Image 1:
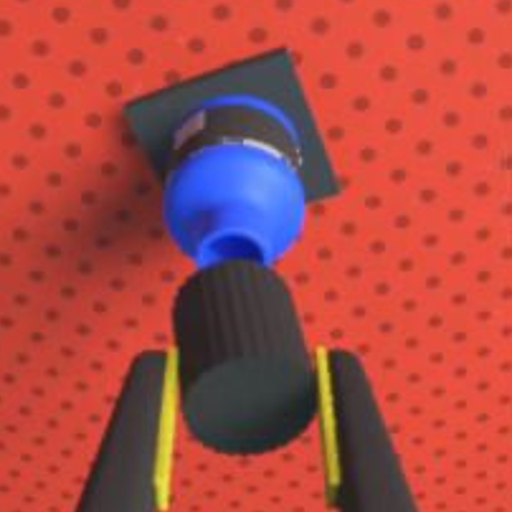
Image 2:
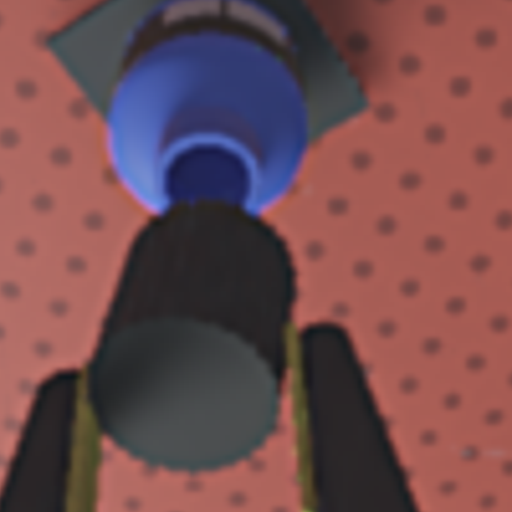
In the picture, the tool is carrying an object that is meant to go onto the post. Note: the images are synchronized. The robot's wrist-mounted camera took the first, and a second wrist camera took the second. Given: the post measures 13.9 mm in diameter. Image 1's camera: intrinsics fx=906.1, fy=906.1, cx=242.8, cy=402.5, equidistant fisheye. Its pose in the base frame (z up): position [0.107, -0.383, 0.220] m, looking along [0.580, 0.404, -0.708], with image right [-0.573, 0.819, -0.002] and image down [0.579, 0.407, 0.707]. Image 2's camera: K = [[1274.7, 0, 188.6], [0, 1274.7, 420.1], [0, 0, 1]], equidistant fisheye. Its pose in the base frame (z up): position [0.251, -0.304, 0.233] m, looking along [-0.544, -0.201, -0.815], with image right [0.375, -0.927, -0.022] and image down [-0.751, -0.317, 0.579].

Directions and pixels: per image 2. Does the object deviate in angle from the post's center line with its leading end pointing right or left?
Right

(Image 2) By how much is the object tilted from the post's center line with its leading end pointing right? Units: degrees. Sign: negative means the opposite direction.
7

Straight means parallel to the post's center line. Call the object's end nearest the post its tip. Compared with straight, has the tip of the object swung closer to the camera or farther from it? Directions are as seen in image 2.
closer

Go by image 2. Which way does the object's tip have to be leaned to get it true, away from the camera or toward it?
Away

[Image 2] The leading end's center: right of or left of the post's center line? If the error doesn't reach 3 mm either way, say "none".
none

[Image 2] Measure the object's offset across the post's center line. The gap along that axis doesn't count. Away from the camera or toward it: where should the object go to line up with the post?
Toward it

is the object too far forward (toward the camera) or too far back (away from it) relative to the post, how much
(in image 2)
too far back, 3 mm

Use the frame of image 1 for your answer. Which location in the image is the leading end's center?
(232,309)

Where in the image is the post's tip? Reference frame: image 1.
(232,260)

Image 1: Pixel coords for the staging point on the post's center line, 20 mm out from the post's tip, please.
(231,331)

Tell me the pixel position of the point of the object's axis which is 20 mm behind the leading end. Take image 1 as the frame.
(248,390)

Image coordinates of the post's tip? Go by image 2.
(207,183)

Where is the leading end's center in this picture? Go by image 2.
(211,274)

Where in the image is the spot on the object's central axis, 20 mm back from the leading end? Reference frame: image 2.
(187,377)

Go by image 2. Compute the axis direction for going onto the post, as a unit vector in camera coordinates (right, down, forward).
[0.02, -0.58, 0.81]

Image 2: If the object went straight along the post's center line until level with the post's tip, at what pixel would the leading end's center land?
(212,205)

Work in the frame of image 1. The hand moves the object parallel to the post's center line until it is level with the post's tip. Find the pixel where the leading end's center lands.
(233,245)

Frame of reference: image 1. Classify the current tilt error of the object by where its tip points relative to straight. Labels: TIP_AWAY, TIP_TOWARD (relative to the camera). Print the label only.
TIP_AWAY

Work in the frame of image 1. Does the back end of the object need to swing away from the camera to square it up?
Yes
